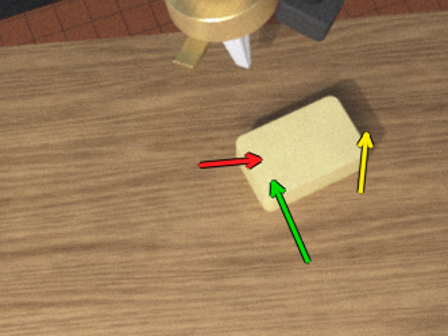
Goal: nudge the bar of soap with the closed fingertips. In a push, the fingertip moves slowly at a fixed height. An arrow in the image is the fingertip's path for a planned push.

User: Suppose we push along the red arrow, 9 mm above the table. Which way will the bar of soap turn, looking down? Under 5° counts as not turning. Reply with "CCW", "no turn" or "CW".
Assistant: no turn
